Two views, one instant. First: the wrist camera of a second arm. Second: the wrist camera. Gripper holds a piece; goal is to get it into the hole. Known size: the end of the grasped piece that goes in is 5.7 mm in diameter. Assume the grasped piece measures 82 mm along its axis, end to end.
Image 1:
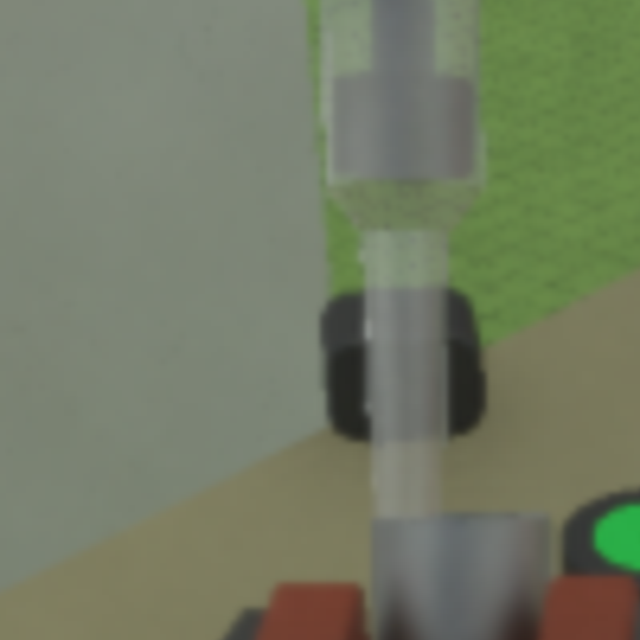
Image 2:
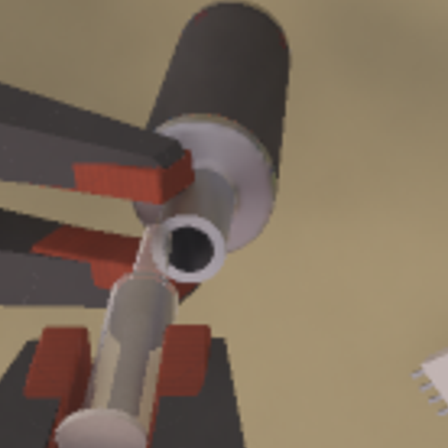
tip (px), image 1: (407, 518)
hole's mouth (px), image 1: (461, 516)
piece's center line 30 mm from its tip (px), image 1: (402, 70)
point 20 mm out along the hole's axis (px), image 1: (452, 227)
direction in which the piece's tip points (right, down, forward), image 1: [0.00, 1.00, 0.07]
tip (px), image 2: (157, 235)
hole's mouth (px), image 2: (188, 249)
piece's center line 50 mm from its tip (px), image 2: (124, 404)
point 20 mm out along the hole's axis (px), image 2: (175, 307)
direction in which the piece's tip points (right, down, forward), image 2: [0.00, -0.55, 0.84]
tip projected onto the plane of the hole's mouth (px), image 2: (157, 235)
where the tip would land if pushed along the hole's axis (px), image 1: (408, 521)
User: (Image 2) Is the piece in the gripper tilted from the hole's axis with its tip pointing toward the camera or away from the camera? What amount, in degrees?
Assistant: 0°
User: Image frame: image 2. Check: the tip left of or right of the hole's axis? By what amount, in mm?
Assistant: left, 6 mm
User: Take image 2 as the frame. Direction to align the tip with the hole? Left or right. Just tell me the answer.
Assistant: right
